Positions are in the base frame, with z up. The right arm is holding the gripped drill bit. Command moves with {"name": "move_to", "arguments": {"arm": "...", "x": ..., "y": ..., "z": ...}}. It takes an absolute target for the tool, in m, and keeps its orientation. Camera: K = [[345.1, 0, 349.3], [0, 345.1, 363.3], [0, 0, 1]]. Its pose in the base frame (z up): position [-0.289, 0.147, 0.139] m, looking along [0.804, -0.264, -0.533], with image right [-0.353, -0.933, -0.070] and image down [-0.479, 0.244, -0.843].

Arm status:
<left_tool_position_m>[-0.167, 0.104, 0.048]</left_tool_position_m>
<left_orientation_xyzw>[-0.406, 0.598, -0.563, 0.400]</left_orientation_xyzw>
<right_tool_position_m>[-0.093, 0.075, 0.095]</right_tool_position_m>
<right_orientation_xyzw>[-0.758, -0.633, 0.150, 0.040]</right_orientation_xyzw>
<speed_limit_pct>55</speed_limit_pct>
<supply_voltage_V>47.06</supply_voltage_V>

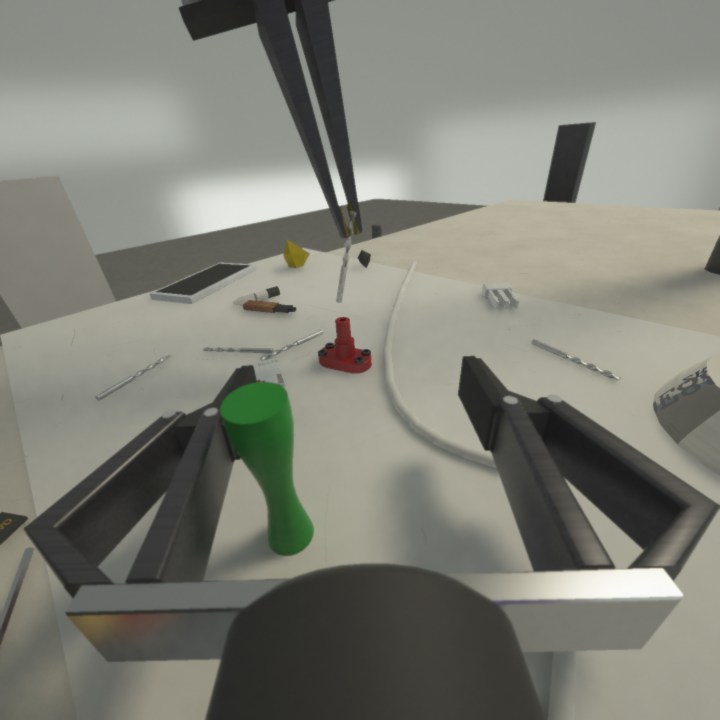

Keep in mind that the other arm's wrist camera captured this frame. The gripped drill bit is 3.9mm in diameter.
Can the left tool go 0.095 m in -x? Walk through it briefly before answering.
Now at [-0.167, 0.104, 0.048]
Move by [-0.095, 0.000, 0.000]
x: -0.167 - 0.095 = -0.262
y: 0.104 + 0.000 = 0.104
z: 0.048 + 0.000 = 0.048
=> {"name": "move_to", "arguments": {"arm": "left", "x": -0.262, "y": 0.104, "z": 0.048}}

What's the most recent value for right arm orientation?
[-0.758, -0.633, 0.150, 0.040]
